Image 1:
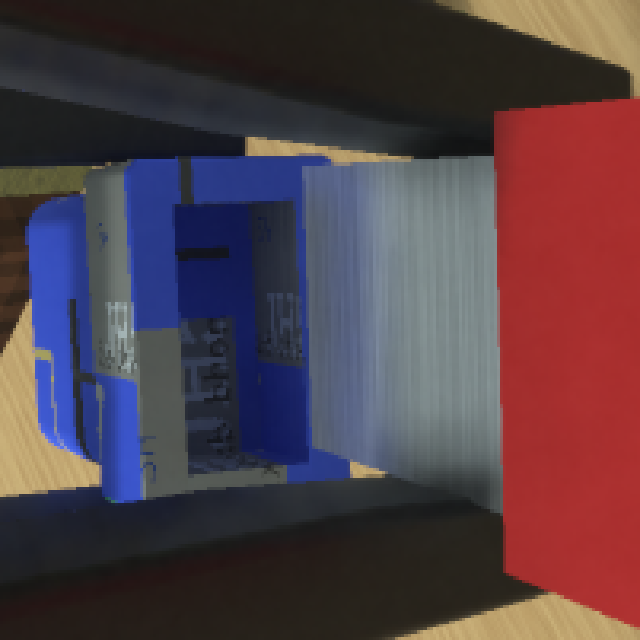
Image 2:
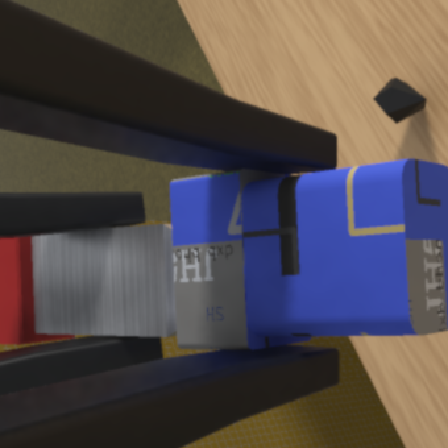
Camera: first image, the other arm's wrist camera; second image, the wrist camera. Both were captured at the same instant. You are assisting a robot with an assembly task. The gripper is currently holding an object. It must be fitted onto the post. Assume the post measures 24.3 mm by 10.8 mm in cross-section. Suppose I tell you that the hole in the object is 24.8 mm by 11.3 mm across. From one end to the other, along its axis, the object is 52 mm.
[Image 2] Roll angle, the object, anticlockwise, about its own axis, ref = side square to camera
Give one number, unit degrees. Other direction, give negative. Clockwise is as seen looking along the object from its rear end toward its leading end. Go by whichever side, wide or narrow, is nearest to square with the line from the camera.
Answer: -2
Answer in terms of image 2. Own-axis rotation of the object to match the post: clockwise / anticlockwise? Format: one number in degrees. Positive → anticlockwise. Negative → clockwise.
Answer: +1
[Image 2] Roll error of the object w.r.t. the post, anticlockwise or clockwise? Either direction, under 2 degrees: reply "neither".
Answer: neither
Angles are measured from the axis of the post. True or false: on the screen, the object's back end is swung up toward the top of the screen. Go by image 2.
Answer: True
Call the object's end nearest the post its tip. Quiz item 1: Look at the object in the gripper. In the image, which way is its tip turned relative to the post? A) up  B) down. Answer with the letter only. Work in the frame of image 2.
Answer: B
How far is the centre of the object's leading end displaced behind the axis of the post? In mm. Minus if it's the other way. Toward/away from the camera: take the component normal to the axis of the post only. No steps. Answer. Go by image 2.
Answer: -7.2
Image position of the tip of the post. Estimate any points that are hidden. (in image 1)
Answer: [359, 302]
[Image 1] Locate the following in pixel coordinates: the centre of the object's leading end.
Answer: [242, 335]
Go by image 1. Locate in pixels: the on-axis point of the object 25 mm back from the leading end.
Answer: [175, 327]
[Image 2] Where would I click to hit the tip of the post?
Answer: [190, 279]
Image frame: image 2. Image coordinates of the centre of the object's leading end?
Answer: [208, 263]
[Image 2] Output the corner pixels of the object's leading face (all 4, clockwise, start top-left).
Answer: [168, 179], [236, 185], [244, 340], [176, 350]
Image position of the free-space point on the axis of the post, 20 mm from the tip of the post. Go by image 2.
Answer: [260, 277]
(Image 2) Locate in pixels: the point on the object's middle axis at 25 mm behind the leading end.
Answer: [306, 256]
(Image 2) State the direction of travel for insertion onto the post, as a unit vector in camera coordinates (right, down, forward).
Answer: [-0.85, 0.03, 0.53]
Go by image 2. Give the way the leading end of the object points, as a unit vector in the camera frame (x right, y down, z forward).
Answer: [-0.84, 0.06, 0.53]
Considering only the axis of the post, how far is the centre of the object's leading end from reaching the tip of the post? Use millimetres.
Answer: 12.4 mm
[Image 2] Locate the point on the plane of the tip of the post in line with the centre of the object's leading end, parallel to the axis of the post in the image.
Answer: [165, 265]
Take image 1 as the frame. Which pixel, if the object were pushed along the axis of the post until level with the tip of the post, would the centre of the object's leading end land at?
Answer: [281, 344]
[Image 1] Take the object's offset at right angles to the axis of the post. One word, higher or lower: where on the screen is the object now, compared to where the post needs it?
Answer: lower
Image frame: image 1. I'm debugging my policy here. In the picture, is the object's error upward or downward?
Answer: Downward
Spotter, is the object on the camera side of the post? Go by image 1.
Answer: Yes
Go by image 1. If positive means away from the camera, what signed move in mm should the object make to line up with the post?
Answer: +6.3 mm
